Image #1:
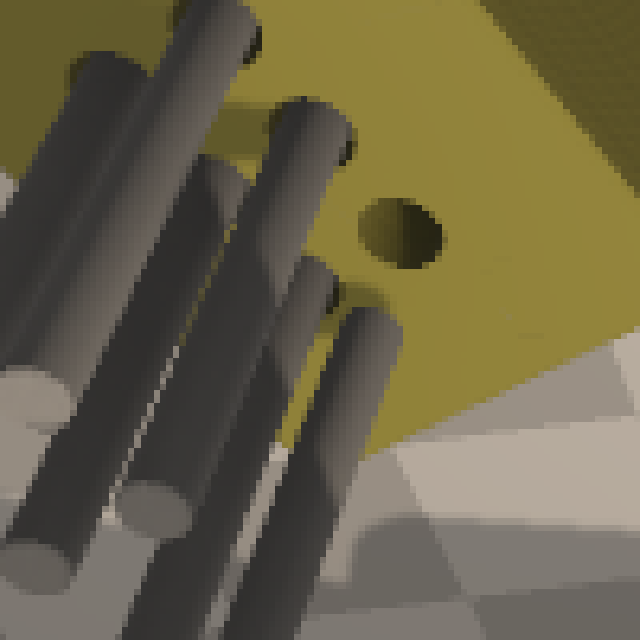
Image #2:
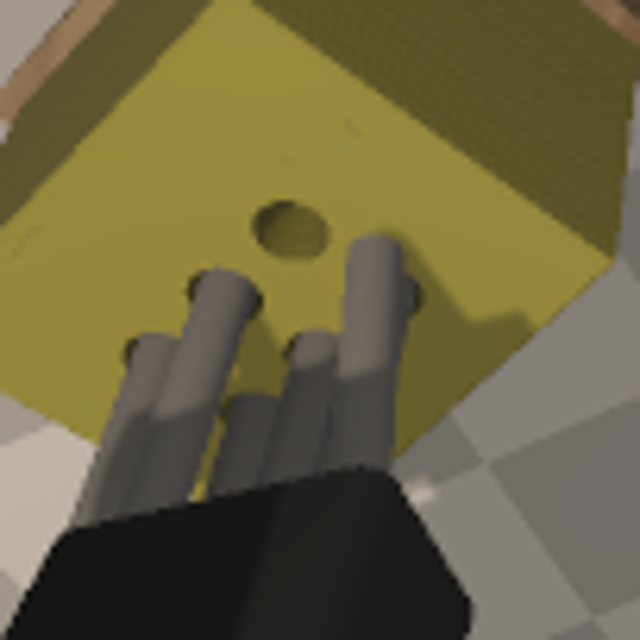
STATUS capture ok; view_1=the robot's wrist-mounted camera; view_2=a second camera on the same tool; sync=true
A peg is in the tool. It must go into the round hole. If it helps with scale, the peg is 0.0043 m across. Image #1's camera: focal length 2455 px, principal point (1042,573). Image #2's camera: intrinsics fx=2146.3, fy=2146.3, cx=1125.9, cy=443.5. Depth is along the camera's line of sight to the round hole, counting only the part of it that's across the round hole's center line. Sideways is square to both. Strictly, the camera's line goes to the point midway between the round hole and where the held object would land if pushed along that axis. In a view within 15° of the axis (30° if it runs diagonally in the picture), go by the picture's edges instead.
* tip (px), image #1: (374,327)
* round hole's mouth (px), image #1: (400,233)
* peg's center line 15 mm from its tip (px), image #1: (314,484)
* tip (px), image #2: (376,254)
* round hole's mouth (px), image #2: (291,231)
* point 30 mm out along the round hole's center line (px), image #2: (213,483)
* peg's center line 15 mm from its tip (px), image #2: (367,377)
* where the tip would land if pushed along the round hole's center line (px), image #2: (380,238)
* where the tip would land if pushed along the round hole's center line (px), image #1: (381,307)
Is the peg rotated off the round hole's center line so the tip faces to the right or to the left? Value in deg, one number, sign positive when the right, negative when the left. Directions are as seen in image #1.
0.7
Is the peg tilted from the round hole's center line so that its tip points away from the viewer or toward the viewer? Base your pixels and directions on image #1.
toward
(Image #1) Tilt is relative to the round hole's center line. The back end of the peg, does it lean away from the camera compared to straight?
Yes
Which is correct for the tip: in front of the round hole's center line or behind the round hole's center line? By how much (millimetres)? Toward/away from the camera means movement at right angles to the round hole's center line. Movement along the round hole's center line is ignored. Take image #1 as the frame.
behind, 6.7 mm
